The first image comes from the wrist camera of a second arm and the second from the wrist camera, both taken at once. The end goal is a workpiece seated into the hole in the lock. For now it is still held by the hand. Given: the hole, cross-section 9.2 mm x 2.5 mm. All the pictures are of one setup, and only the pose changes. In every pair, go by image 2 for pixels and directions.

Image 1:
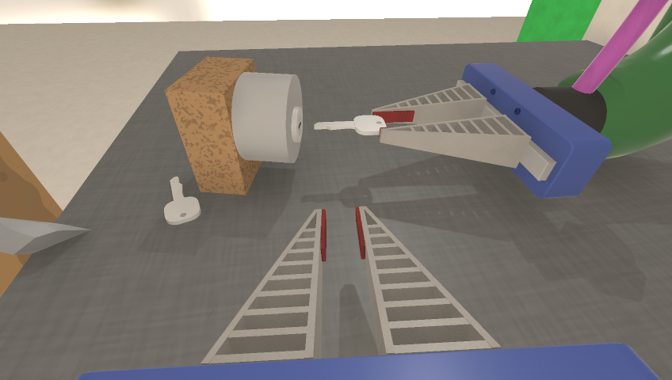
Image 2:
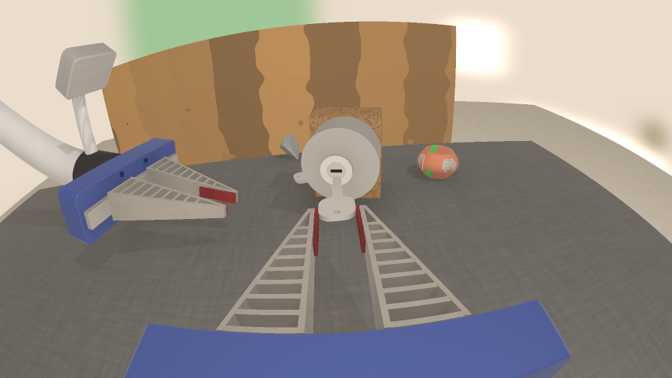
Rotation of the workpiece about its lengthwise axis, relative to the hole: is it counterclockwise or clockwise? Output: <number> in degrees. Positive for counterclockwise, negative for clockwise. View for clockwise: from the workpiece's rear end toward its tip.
+3
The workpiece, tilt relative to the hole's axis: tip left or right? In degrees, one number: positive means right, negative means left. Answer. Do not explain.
-11
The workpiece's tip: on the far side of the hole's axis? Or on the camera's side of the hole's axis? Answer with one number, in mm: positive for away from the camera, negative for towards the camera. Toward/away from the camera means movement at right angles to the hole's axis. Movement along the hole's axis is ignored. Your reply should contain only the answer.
+1.0

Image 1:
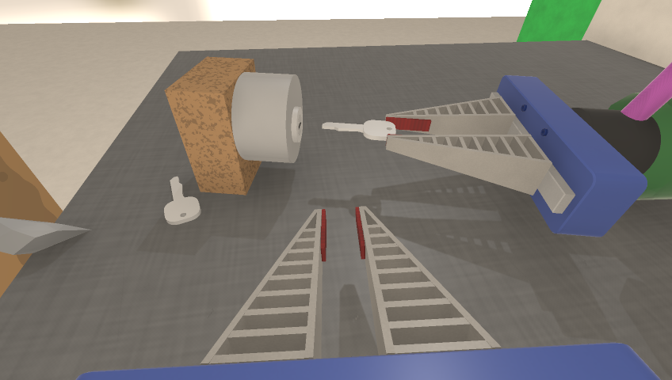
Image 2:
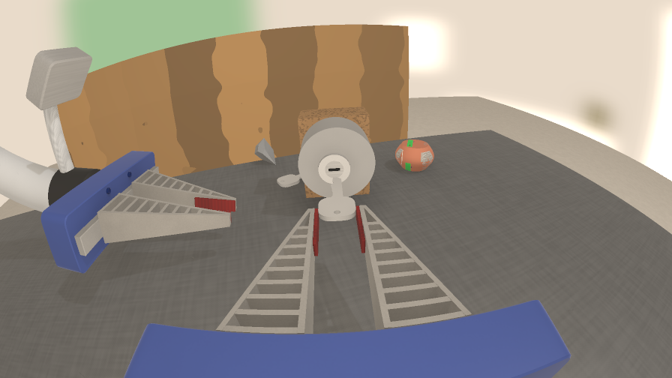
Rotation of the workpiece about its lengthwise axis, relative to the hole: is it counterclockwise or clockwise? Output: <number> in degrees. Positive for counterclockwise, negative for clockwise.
0
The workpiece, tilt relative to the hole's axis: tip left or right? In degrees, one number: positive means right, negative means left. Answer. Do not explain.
0
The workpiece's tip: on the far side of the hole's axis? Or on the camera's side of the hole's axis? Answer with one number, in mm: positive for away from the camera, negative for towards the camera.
0.0

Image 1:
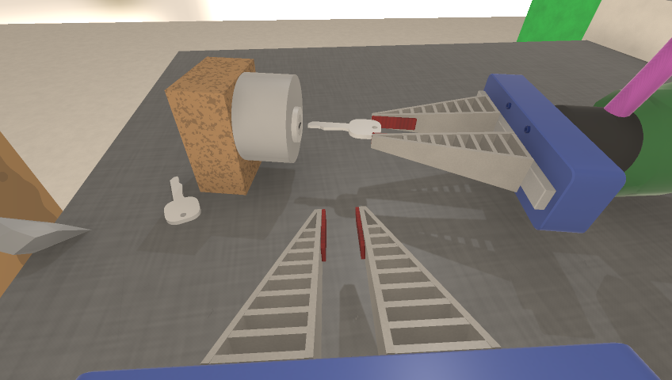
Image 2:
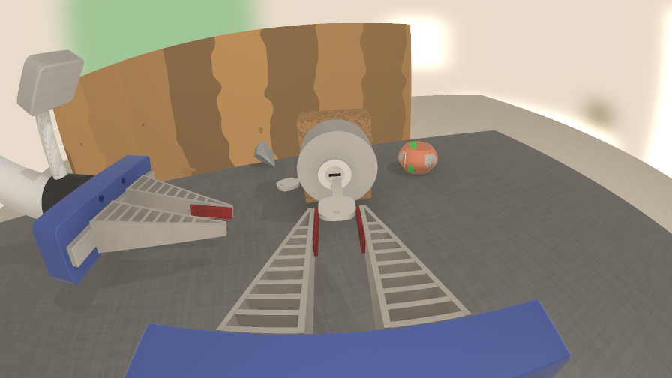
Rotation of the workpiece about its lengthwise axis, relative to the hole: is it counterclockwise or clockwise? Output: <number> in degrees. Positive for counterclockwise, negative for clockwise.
0
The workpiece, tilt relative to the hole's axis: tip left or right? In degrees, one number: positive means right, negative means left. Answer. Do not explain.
0
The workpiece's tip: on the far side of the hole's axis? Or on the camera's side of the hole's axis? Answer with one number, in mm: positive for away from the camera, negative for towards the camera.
0.0

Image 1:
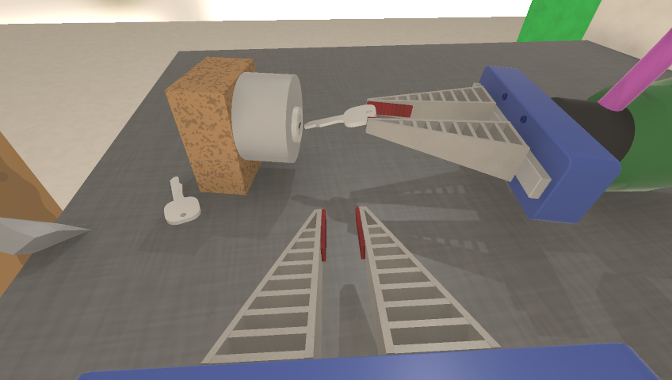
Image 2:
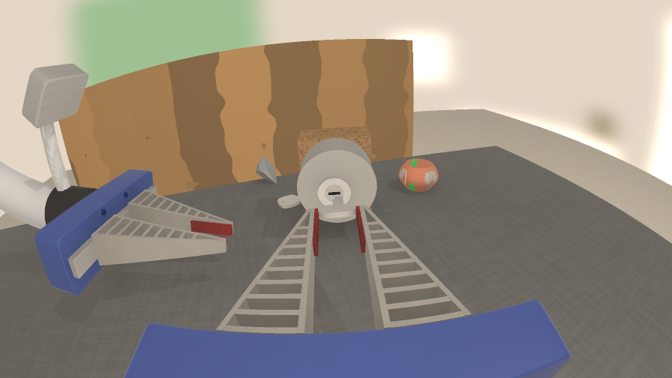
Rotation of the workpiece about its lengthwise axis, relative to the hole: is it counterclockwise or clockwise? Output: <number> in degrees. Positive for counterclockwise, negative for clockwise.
+2
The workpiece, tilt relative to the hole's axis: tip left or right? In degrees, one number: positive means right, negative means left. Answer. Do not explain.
+1
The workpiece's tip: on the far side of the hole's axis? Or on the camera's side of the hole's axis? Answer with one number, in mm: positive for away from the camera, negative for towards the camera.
+2.3

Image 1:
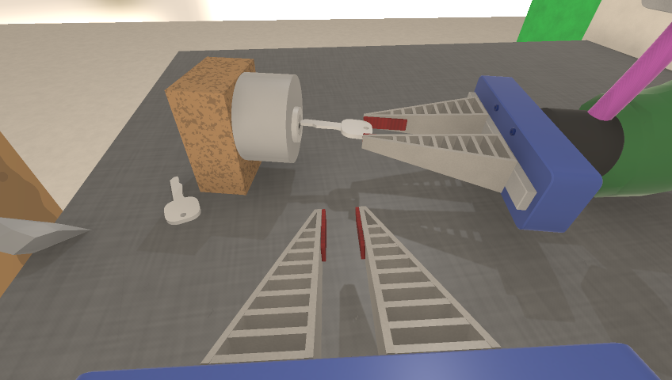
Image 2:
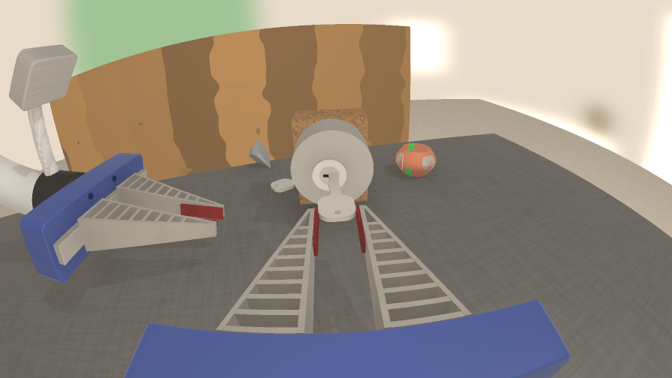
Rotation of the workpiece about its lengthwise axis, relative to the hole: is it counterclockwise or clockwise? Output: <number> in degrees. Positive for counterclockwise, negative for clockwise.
-1
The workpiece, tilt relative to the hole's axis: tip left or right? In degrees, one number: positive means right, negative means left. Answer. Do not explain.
-4
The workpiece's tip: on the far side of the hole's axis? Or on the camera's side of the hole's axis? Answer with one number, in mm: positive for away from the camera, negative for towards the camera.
-1.2
